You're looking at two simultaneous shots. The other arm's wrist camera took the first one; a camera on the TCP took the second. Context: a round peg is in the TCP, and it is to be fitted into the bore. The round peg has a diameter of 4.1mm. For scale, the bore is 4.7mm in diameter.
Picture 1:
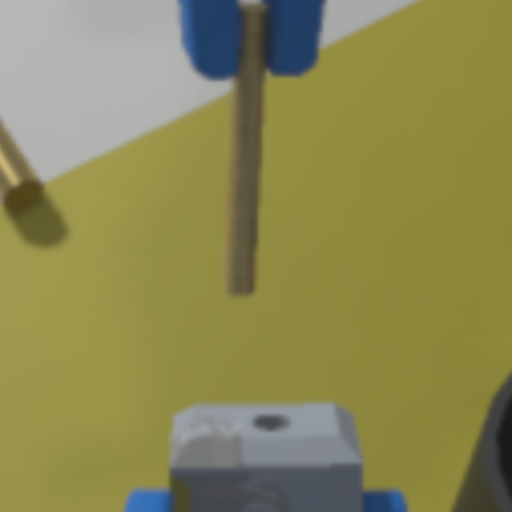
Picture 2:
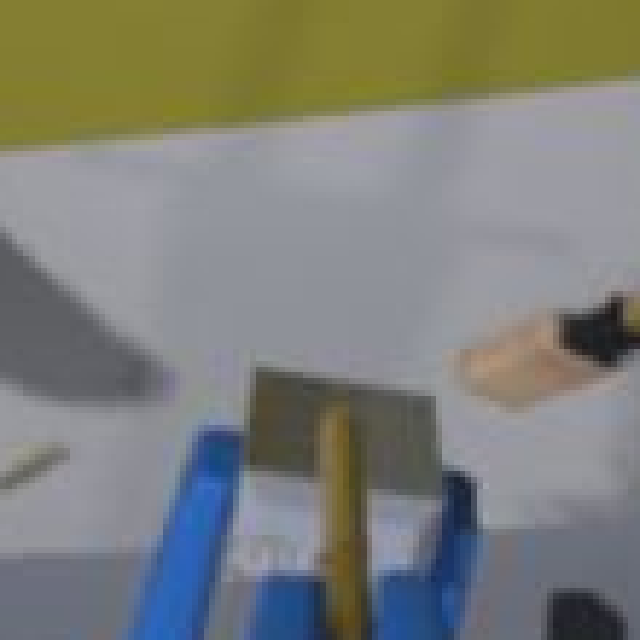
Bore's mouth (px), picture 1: (271, 422)
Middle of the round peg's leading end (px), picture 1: (239, 289)
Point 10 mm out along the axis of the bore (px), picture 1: (271, 343)
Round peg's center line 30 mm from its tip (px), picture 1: (248, 67)
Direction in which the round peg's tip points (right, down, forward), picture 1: [-0.05, 0.97, 0.25]
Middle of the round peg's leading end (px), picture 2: (340, 426)
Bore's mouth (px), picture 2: (339, 559)
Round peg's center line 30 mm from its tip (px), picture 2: (348, 621)
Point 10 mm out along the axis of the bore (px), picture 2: (339, 607)
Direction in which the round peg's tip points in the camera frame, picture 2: [-0.03, -0.31, 0.95]
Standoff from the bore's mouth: 9.7 mm
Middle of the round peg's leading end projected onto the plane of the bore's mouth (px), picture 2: (341, 385)
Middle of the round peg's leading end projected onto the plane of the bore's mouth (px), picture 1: (239, 359)

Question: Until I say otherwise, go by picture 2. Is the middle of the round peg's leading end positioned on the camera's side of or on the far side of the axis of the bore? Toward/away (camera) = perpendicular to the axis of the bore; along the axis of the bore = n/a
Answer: Camera's side

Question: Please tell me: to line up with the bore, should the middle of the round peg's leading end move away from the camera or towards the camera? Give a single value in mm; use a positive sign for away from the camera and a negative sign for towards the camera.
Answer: 20.7

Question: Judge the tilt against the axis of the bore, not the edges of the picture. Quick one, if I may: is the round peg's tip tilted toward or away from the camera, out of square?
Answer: Toward
